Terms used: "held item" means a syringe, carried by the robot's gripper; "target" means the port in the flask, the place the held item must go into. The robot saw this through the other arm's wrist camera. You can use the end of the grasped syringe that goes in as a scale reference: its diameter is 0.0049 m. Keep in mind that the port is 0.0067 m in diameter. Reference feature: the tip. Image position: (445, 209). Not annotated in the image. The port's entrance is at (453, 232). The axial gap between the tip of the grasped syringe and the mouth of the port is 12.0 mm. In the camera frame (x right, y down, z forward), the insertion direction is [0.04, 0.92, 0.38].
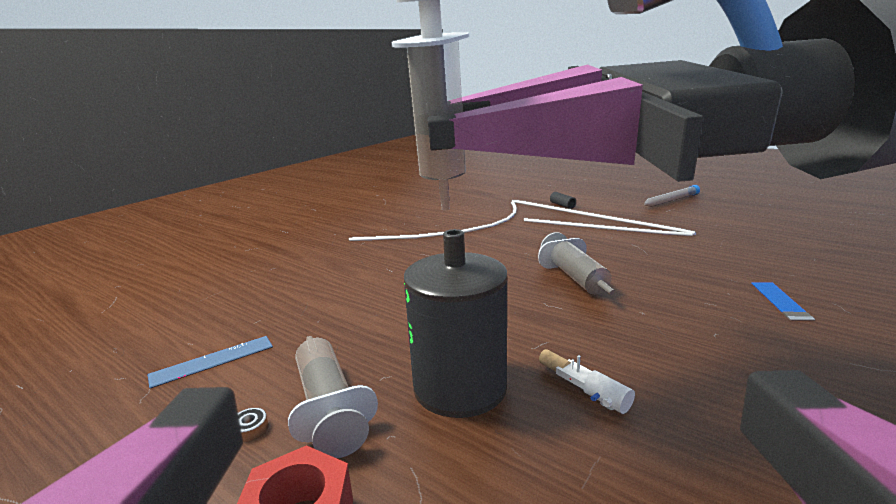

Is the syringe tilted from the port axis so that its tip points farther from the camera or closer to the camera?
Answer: farther
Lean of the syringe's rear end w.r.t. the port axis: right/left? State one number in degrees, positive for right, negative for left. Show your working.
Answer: Tip at (445, 209)
50 mm back along its center line: (437, 101)
If it were straight, that would be at (440, 99)
The difference has a component of 3.3 px left
At about 2.31 px/mm, that's 3.3 / 2.31 = 1.4 mm
Its rear end leans asin(1.4 / 50) = 2° that way, so its tip points right
Answer: -2
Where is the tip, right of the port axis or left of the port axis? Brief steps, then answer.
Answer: Tip at (445, 209), port at (453, 232)
Gap along the axis ≈ 12.0 mm
Pushed straight in, it lands at (446, 232)
Its miss has a component of 6.8 px left
Scale that way ≈ 2.06 px/mm
Offset = 6.8 / 2.06 = 3.3 mm
Answer: left
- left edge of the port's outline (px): (446, 232)
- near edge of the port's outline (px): (453, 235)
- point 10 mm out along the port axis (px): (452, 212)
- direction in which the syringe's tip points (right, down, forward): [0.07, 0.89, 0.46]
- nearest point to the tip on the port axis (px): (452, 209)
